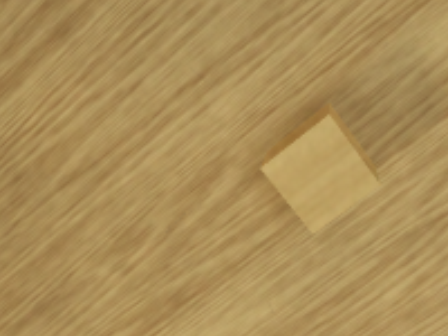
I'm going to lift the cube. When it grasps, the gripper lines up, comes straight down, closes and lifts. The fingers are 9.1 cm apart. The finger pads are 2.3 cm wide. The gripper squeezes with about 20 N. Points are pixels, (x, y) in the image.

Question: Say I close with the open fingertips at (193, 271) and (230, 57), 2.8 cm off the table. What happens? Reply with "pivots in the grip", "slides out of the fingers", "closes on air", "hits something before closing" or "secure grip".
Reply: closes on air
